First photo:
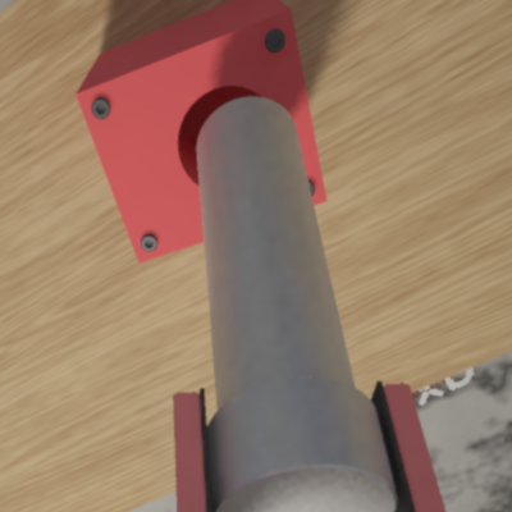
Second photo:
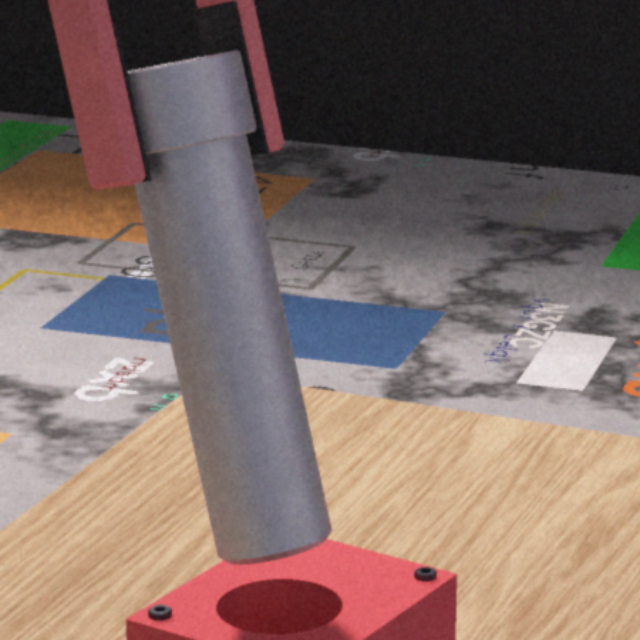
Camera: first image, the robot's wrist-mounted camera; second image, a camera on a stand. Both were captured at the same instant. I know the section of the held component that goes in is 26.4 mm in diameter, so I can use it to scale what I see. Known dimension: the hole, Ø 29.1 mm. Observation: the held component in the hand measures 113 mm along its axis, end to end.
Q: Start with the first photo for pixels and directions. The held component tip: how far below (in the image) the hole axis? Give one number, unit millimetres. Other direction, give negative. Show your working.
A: Tip at (246, 142), hole at (228, 142)
Gap along the axis ≈ 16.7 mm
Pushed straight in, it lands at (241, 128)
Its miss has a component of 14.5 px toward the top of the picture
Scale that way ≈ 3.79 px/mm
Offset = 14.5 / 3.79 = 3.8 mm
Answer: -3.8
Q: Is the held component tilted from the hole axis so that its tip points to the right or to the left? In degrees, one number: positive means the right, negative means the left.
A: -2
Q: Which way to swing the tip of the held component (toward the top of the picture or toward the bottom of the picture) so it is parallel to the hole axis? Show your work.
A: Tip at (246, 142)
50 mm back along its center line: (265, 269)
If it were straight, that would be at (266, 203)
The difference has a component of 70.9 px toward the bottom of the picture
At about 4.62 px/mm, that's 70.9 / 4.62 = 15.3 mm
Its tail end leans asin(15.3 / 50) = 18° that way, so its tip points toward the top of the picture
Answer: down
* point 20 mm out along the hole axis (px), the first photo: (232, 161)
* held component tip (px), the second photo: (276, 549)
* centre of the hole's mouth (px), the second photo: (279, 605)
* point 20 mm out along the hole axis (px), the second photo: (279, 527)
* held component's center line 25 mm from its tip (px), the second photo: (253, 444)
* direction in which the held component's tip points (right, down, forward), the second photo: [0.19, 0.97, 0.13]
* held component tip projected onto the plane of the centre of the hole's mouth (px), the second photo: (277, 615)
